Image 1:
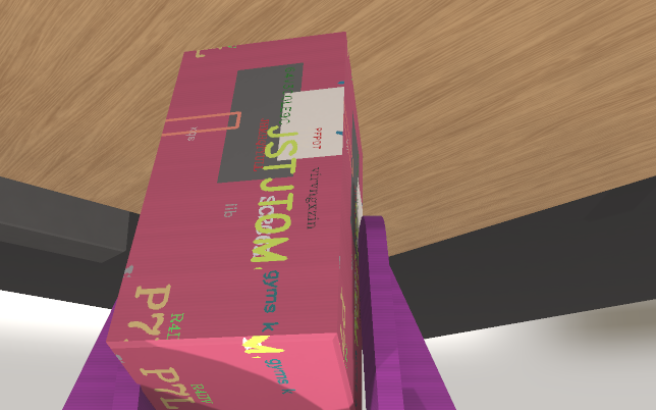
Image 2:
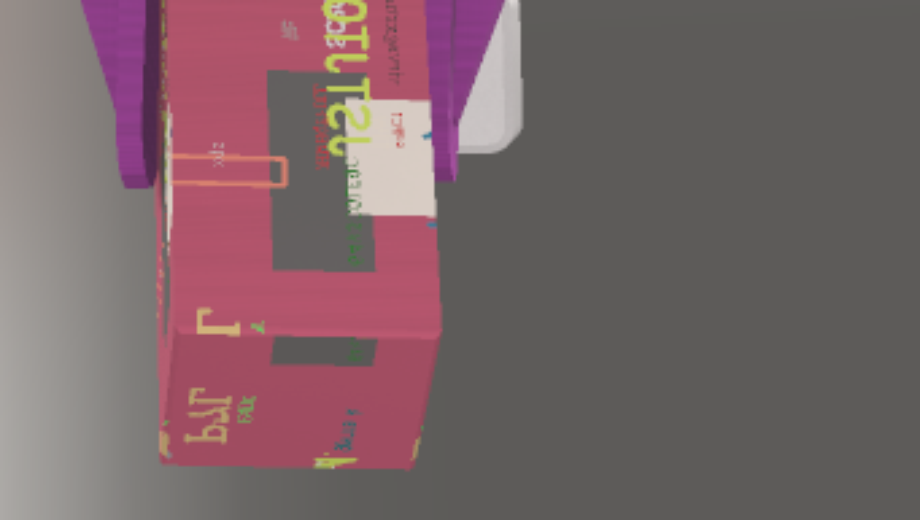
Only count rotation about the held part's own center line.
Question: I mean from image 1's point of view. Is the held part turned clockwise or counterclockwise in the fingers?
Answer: Counterclockwise
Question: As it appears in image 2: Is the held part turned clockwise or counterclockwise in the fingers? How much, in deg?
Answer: Clockwise, 11°
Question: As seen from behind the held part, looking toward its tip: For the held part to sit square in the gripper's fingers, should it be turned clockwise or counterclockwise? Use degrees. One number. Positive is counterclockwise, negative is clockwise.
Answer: -11
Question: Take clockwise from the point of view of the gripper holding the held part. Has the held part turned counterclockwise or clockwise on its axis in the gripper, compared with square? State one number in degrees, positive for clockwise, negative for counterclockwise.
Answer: -11
